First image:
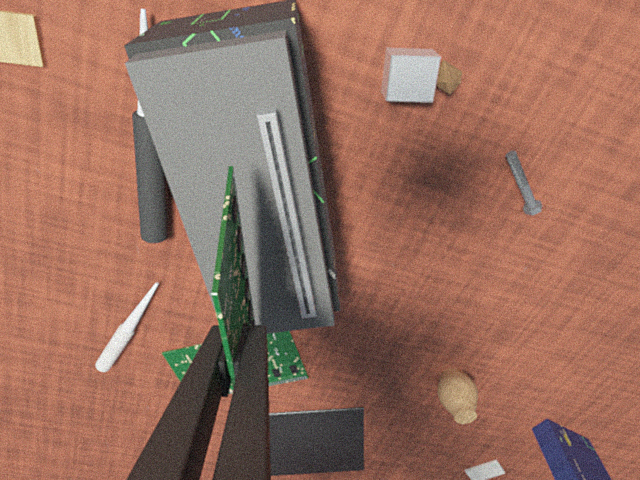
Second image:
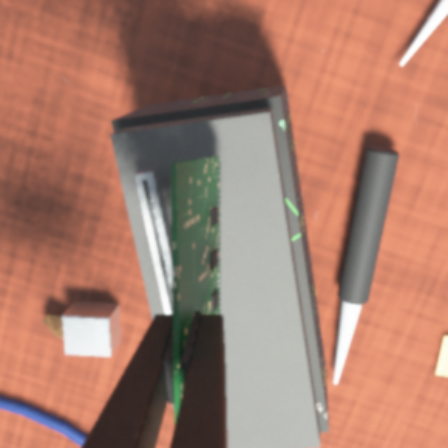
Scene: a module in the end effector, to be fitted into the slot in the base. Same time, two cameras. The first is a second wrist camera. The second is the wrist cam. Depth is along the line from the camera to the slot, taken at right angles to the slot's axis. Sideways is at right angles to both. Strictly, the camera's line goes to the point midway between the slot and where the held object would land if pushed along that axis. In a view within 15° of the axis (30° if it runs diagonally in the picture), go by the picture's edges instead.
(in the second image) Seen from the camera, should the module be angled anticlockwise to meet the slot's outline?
Yes

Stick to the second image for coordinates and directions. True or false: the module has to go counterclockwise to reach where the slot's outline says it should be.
True.

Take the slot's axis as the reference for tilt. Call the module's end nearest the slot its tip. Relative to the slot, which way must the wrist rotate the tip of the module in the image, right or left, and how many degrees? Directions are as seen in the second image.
Left, 6 degrees

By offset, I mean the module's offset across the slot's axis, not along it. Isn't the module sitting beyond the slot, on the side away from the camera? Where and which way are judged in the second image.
No

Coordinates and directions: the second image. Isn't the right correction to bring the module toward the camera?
No

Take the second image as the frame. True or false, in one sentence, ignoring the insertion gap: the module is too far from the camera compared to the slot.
False, it is not too far from the camera.

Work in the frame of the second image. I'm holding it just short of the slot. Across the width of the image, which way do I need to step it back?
To the left.

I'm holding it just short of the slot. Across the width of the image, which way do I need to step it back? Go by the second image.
To the left.

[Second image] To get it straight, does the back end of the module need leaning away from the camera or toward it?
Away from the camera
